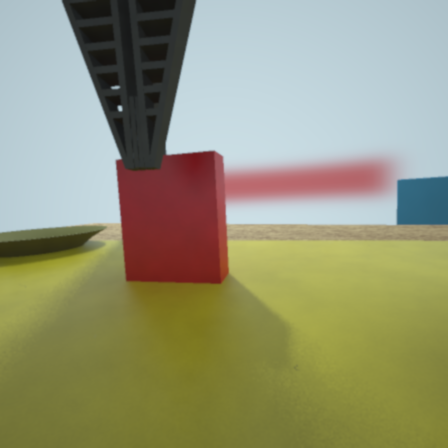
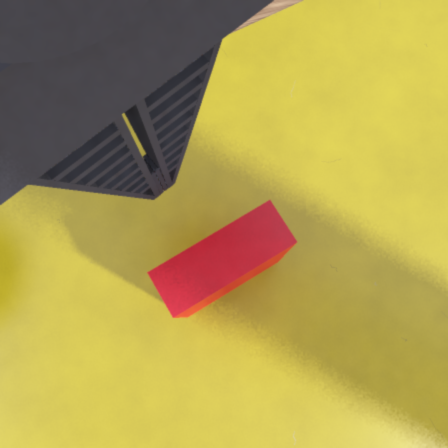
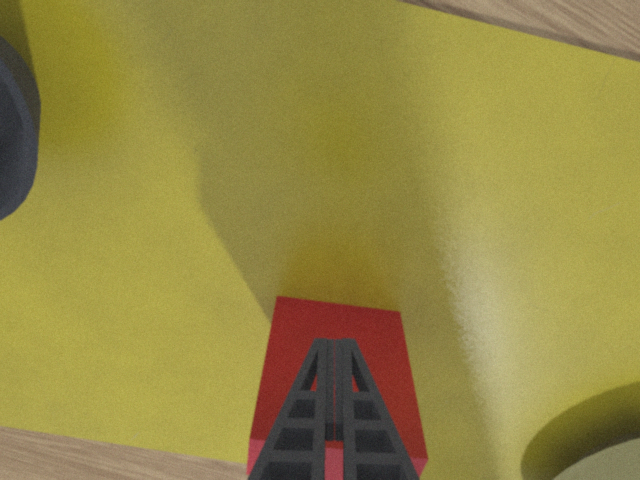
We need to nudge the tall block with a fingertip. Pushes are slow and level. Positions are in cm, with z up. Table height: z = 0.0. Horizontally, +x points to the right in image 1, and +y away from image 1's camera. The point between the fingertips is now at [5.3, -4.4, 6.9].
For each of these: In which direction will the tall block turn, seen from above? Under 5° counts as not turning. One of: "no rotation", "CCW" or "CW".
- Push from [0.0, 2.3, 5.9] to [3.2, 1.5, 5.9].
no rotation
